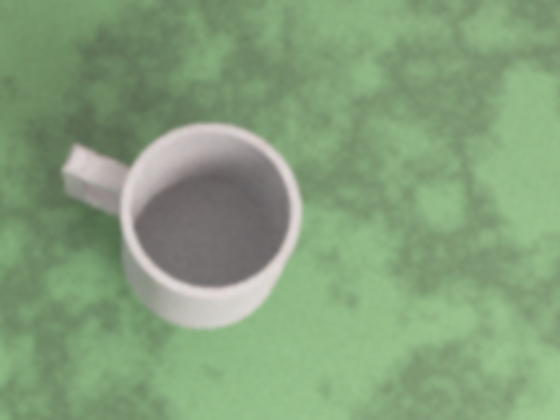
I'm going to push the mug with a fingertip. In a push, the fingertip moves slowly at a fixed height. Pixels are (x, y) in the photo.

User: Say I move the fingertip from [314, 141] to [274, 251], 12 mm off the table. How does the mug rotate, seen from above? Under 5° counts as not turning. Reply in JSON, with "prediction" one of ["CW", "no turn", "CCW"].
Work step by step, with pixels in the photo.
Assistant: In the photo, it goes mostly down.
The center of mass is at [192, 228]. Projected to the push's height, it's at [190, 238].
The push's line passes right of the center of mass.
Pushing down, right of the center of mass, turns it clockwise.
Answer: {"prediction": "CW"}
